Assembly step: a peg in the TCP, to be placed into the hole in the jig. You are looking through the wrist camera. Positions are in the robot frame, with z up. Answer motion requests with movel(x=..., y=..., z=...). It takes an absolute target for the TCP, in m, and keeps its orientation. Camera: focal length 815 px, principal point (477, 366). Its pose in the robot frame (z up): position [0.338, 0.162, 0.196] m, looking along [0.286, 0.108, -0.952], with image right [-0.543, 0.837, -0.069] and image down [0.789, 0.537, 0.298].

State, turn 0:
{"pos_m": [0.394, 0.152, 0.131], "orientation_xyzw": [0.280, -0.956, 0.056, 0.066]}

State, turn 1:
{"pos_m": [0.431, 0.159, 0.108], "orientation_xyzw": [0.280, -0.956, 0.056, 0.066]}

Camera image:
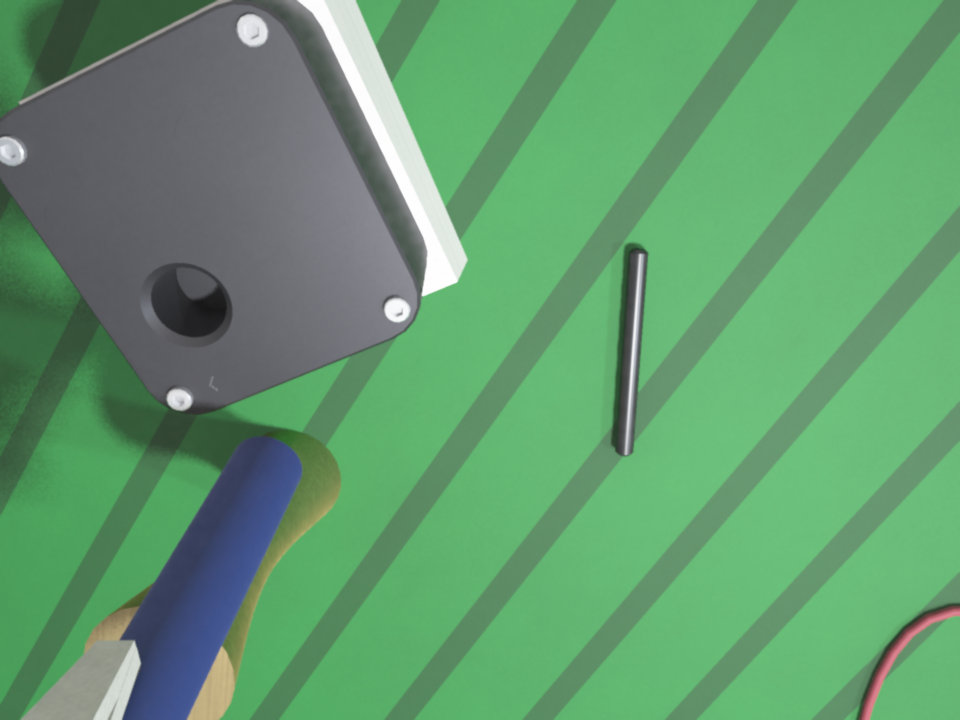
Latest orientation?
[0.280, -0.956, 0.056, 0.066]

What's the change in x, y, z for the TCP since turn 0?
[0.037, 0.007, -0.023]
